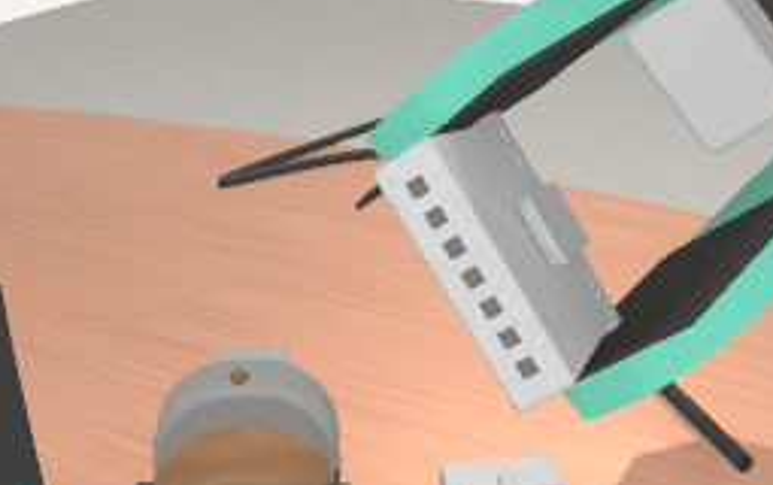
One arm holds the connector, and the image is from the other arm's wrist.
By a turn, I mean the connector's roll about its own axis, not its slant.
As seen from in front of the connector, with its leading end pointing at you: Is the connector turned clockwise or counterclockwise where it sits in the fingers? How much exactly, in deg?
Clockwise, 6 deg

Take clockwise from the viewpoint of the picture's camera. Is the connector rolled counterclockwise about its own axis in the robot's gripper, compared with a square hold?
No
